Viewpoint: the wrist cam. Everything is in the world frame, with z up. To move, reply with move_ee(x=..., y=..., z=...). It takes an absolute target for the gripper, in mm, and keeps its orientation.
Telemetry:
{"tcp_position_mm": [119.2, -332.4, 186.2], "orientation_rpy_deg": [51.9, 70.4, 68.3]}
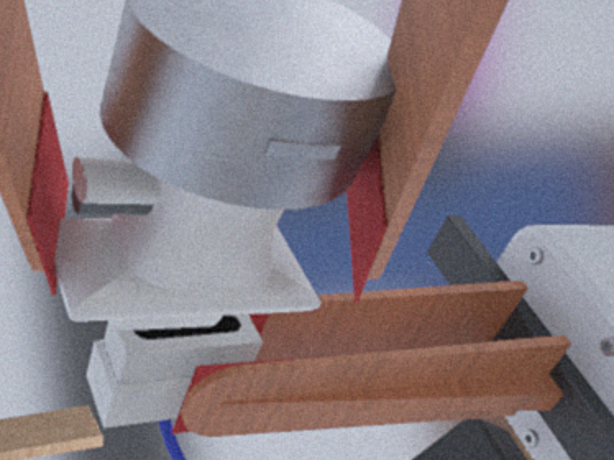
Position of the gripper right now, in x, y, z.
[119.2, -332.4, 186.2]
